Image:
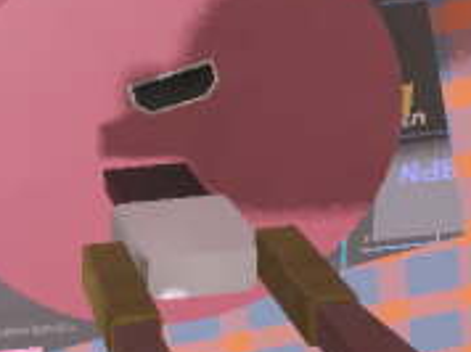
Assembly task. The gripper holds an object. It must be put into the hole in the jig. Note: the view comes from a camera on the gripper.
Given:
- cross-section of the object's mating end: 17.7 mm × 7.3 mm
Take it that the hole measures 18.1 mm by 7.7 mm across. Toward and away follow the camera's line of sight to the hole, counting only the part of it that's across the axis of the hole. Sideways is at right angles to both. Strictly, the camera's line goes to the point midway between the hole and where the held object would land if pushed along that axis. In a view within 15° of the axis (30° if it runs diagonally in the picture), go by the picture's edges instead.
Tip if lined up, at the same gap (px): (193, 123)
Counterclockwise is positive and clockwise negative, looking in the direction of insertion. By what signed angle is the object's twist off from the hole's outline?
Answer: -17°
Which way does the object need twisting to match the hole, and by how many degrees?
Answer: Counterclockwise, 17°
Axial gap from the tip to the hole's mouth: 15.0 mm
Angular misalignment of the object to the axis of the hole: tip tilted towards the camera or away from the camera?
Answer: Away
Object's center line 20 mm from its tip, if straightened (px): (167, 239)
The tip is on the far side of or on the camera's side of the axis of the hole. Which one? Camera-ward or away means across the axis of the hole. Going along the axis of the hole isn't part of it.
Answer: Far side
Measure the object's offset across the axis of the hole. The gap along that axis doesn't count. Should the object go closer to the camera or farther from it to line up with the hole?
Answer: Closer
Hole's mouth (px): (174, 89)
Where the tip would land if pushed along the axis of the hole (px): (129, 143)
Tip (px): (144, 180)
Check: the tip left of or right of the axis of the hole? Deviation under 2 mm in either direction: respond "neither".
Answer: Left
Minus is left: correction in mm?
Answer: 14.2 mm
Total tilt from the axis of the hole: 7°
